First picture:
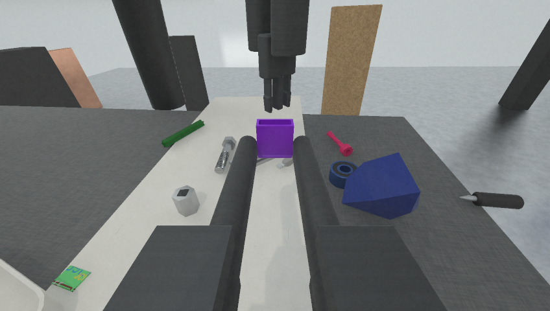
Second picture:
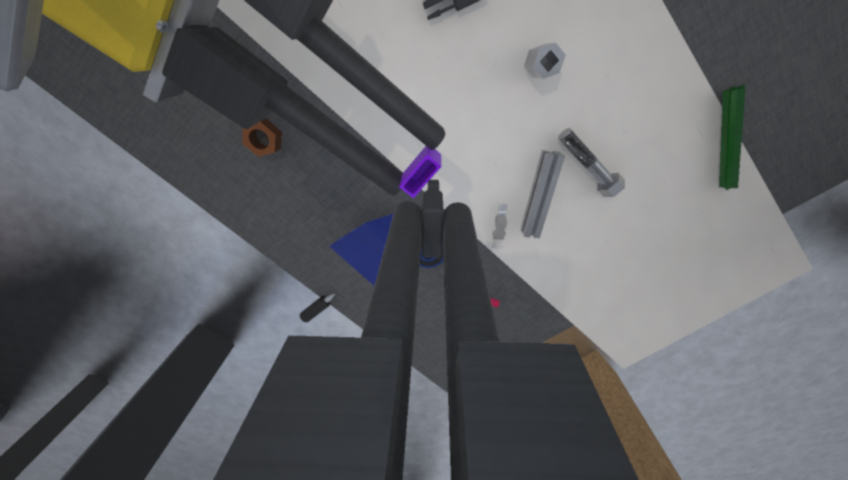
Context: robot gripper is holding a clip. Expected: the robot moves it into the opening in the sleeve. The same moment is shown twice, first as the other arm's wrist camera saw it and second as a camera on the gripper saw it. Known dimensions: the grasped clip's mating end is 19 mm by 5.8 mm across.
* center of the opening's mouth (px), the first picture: [274, 122]
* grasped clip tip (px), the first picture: [277, 108]
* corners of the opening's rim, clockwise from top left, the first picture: [259, 119], [290, 119], [291, 124], [258, 124]
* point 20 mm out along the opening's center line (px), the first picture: [274, 90]
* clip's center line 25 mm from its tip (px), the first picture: [277, 67]
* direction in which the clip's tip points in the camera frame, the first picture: [0.00, 0.82, 0.58]
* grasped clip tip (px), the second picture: [433, 195]
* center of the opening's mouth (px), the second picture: [420, 177]
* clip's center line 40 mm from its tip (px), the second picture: [432, 232]
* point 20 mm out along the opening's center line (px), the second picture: [418, 191]
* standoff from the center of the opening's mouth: 0.0047 m
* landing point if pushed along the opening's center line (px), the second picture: [433, 191]
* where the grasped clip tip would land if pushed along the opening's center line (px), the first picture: [277, 115]
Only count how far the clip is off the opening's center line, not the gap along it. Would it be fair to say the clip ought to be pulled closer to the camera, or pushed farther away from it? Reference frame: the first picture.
pulled
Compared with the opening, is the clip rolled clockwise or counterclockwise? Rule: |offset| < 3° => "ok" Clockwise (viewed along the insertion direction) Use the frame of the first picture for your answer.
counterclockwise
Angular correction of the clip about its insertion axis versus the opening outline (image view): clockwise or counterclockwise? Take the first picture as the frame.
clockwise
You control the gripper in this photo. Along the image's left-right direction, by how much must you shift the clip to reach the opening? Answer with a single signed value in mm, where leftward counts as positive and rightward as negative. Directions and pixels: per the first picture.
+1.6 mm
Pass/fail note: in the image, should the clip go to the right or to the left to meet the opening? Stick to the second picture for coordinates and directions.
To the left
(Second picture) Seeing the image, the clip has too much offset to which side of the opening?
The right
